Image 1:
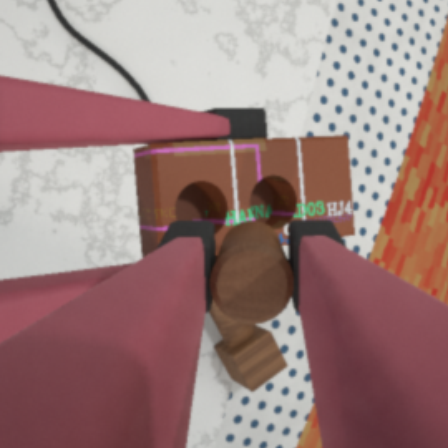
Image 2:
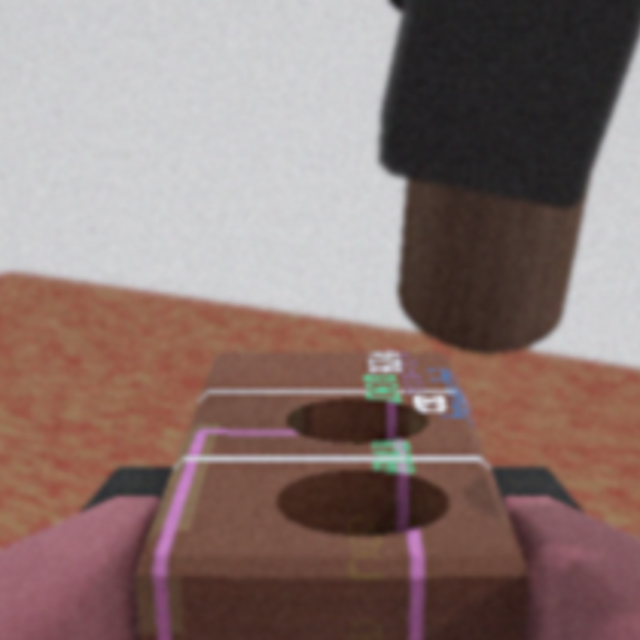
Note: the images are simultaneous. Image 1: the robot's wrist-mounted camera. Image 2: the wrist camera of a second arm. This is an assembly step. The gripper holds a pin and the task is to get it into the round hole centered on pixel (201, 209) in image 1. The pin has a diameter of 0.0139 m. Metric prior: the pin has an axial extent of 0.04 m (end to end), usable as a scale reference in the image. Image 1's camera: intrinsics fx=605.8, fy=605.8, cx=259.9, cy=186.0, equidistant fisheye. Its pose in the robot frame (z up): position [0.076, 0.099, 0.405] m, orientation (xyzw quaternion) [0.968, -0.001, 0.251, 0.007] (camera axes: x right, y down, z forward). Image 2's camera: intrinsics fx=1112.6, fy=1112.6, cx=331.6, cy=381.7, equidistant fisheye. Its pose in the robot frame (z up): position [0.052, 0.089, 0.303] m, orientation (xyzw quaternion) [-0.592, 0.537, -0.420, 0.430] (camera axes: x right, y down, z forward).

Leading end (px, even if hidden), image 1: (251, 250)
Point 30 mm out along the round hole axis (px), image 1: (259, 211)
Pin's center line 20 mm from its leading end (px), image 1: (251, 264)
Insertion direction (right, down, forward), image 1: [-0.47, 0.02, 0.88]
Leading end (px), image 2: (479, 306)
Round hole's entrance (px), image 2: (363, 500)
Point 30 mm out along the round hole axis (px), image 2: (365, 126)
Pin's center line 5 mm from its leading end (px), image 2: (486, 259)
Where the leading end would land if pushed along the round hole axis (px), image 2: (472, 476)
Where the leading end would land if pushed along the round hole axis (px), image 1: (224, 245)

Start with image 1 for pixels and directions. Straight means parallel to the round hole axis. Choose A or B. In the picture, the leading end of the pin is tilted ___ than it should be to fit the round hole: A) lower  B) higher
B

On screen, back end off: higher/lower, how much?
Lower, 7°

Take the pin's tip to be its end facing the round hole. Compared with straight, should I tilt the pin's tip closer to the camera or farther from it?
Closer to the camera.

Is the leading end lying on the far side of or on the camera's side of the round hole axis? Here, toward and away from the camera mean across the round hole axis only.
Far side

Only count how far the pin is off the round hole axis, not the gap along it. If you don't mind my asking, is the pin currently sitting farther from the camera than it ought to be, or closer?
farther

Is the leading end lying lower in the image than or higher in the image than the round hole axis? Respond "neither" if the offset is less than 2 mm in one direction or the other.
Lower

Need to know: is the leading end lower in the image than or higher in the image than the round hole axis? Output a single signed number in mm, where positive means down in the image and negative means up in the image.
+8.4

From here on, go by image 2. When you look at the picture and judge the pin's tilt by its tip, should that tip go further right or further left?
The tip should go further right.
